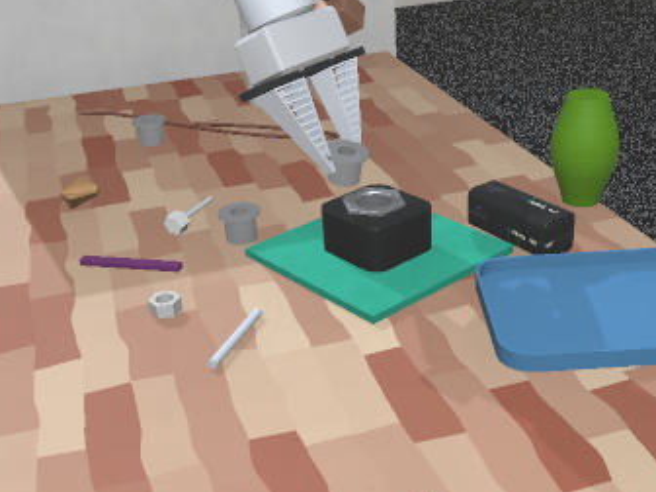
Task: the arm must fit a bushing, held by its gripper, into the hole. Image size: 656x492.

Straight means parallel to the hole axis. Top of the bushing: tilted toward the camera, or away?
Toward
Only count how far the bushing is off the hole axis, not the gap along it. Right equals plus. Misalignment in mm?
-21.3 mm
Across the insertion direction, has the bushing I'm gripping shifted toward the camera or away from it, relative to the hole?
It has shifted away from the camera.
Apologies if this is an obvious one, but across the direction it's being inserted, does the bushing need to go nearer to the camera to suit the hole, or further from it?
nearer
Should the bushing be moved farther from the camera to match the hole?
No
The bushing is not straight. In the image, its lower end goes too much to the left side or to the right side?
left
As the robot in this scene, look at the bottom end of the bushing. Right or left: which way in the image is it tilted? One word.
left
